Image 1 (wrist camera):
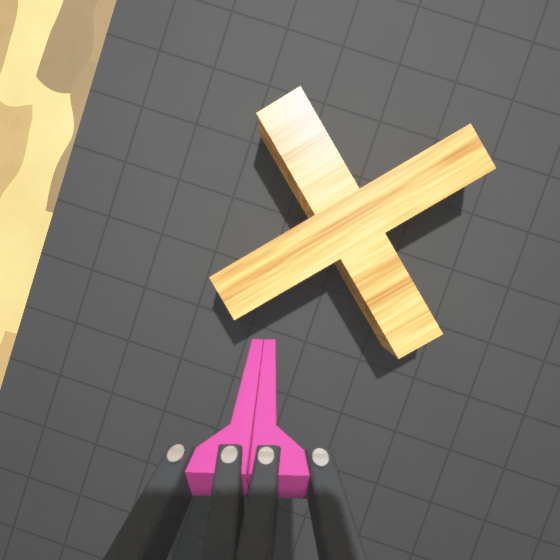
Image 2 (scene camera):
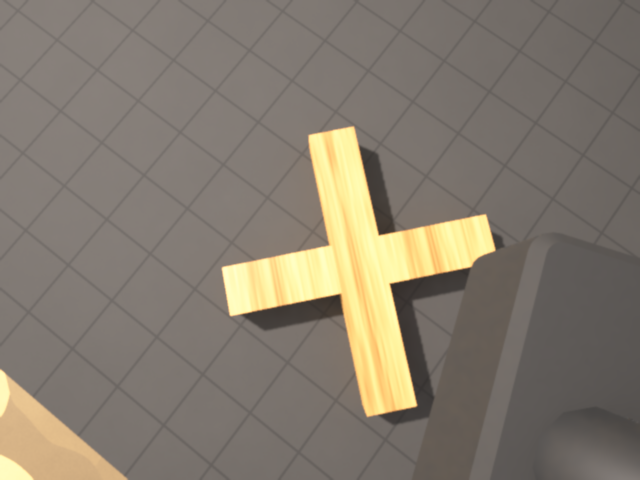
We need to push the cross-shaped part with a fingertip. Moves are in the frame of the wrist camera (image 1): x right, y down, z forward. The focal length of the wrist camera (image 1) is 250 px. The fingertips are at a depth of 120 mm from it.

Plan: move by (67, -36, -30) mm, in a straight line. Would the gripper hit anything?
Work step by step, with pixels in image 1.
Path of the gripper's tip: (264, 349) to (444, 272)
Height above the table: 13 mm to 40 mm
Nothing is in the way.
Answer: No
